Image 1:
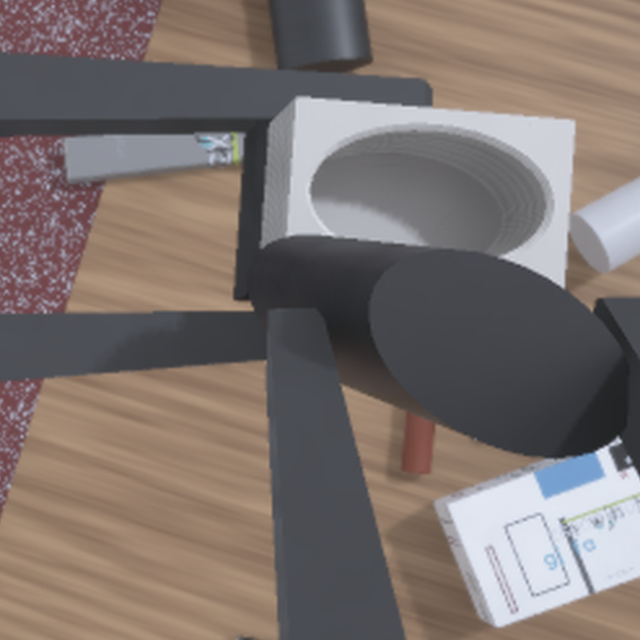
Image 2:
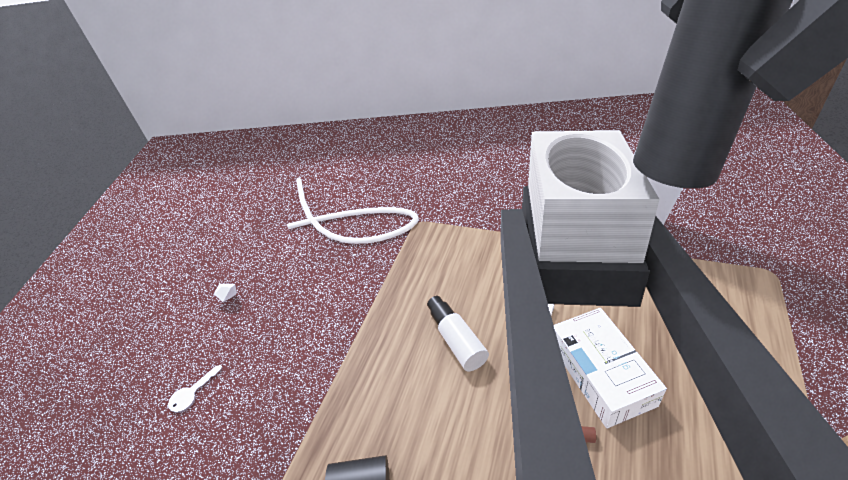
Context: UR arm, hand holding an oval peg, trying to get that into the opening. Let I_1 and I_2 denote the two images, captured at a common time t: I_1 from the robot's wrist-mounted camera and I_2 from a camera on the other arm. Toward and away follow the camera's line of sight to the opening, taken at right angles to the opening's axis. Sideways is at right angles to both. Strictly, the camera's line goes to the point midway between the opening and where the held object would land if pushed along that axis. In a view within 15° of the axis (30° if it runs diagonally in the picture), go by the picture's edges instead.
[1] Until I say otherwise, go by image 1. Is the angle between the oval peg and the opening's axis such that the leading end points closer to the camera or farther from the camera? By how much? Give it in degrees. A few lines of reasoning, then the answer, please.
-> Leading end at (353, 316)
30 mm back along its center line: (450, 341)
If it were straight, that would be at (423, 302)
The difference has a component of 15.1 px farther from the camera
At about 8.13 px/mm, that's 15.1 / 8.13 = 1.9 mm
Its back end leans asin(1.9 / 30) = 4° that way, so its leading end points closer to the camera
Answer: 4° closer
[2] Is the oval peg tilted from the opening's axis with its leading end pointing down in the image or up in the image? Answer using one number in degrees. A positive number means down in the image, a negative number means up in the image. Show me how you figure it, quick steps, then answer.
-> Leading end at (353, 316)
30 mm back along its center line: (450, 341)
If it were straight, that would be at (423, 302)
The difference has a component of 46.9 px down in the image
At about 8.27 px/mm, that's 46.9 / 8.27 = 5.7 mm
Its back end leans asin(5.7 / 30) = 11° that way, so its leading end points up in the image
Answer: -11
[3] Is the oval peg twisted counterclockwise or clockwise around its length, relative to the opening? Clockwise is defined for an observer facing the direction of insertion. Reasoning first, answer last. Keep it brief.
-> Across its leading end, its midline runs from (322, 375) to (385, 256)
Matched to the opening, that would run from (345, 381) to (361, 249)
So it's rolled about 22° clockwise
Answer: clockwise
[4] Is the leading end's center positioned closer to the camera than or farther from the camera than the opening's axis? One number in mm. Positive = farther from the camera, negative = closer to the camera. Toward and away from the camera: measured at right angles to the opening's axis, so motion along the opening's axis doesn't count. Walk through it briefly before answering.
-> Image 1: leading end at (353, 316), opening at (430, 197)
Image 2: leading end at (674, 165), opening at (586, 160)
Let g be the gap along the axis, d the offset away from image 1's camera, and s the offset downward in image 1
s ≈ 12.9 mm
In image 1 it looks -16.4 mm out along the axis: 0.36 g + 0.93 d - 0.09 s = -16.4
In image 2 it looks 0.5 mm out along the axis: 0.91 g + 0.35 d + 0.25 s = 0.5
Solving: g = 3.9 mm, d = -17.9 mm
Answer: -17.9
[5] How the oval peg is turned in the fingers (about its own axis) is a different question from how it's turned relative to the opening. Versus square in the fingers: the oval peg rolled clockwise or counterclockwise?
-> clockwise
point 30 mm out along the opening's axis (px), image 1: (513, 160)
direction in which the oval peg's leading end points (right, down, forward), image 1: [-0.18, -0.15, 0.97]
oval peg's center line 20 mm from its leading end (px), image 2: (705, 83)
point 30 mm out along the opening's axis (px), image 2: (602, 47)
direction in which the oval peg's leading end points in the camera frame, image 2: [-0.10, 0.88, 0.46]
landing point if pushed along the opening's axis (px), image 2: (671, 179)
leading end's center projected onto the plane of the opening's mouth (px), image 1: (346, 317)
